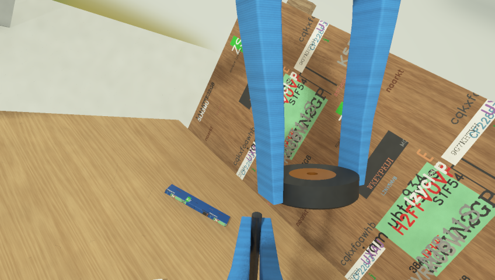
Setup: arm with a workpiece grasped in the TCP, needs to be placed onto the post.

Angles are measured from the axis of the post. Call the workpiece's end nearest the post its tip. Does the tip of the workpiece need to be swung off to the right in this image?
No.
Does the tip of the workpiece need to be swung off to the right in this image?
No.
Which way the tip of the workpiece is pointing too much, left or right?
It points too much to the right.
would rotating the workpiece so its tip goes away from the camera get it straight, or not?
yes
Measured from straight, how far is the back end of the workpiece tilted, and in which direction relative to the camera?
12°, away from the camera
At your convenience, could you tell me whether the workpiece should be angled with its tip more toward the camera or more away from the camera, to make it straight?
Away
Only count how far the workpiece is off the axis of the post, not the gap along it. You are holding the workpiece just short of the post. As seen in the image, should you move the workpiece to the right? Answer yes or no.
No
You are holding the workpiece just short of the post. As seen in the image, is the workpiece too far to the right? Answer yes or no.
Yes
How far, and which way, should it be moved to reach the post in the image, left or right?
21.6 mm left
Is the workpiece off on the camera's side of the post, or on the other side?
the other side
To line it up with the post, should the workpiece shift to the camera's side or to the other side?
the camera's side
